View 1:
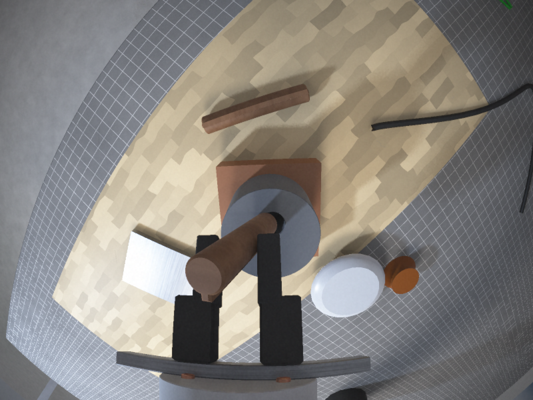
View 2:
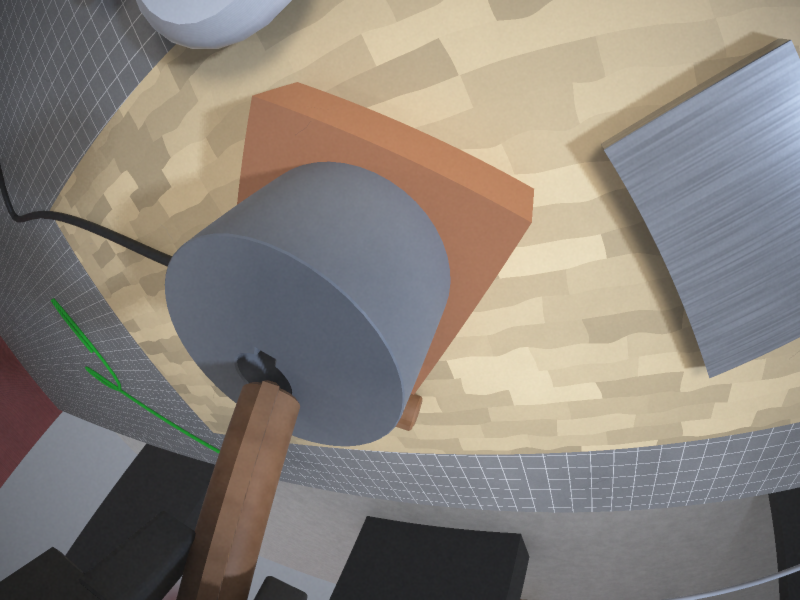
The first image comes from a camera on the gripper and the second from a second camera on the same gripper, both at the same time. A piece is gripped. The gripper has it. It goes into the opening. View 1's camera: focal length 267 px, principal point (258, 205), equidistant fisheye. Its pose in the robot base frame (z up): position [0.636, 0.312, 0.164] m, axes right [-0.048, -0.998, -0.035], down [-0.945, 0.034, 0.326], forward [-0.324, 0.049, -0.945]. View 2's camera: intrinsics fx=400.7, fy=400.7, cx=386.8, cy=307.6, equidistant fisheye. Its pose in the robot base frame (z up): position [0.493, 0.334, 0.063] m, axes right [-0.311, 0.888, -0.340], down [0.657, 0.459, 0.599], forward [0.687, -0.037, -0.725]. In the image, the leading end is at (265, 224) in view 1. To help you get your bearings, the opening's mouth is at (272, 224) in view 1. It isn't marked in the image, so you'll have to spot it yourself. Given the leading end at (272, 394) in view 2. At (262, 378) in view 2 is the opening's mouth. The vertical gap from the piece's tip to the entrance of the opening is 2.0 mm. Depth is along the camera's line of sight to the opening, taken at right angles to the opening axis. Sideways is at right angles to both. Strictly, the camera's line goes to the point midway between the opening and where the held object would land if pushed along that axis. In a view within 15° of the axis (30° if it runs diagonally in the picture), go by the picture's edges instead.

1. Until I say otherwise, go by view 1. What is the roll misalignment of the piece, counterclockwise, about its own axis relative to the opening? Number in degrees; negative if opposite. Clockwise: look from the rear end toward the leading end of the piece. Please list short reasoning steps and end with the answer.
Across its leading end, its midline runs from (265, 212) to (265, 236)
Matched to the opening, that would run from (265, 212) to (265, 236)
So it's rolled about 0°
So: 0
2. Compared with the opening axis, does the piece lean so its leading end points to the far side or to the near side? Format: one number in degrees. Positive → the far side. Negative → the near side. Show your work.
Leading end at (265, 224)
50 mm back along its center line: (236, 249)
If it were straight, that would be at (264, 271)
The difference has a component of 19.3 px to the near side
At about 2.07 px/mm, that's 19.3 / 2.07 = 9.3 mm
Its rear end leans asin(9.3 / 50) = 11° that way, so its leading end points to the far side
So: 11
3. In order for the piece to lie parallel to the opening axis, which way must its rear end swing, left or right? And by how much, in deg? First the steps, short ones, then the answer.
Leading end at (265, 224)
50 mm back along its center line: (236, 249)
If it were straight, that would be at (264, 271)
The difference has a component of 27.7 px left
At about 2.41 px/mm, that's 27.7 / 2.41 = 11.5 mm
Its rear end leans asin(11.5 / 50) = 13° that way, so its leading end points right
So: 13° right
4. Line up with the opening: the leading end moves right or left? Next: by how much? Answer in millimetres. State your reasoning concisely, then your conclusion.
Leading end at (265, 224), opening at (272, 224)
Gap along the axis ≈ 2.0 mm
Pushed straight in, it lands at (265, 223)
Its miss has a component of 6.7 px left
Scale that way ≈ 1.68 px/mm
Offset = 6.7 / 1.68 = 4.0 mm
So: 4.0 mm right
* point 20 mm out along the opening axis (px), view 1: (272, 239)
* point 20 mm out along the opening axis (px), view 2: (215, 444)
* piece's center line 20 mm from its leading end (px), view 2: (246, 475)
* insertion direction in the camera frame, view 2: [0.34, -0.60, 0.73]
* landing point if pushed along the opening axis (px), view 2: (276, 388)
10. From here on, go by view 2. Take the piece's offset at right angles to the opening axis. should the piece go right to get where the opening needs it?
no
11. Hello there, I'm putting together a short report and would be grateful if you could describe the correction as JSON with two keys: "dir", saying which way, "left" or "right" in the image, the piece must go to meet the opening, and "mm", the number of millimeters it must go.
{"dir": "left", "mm": 4.1}
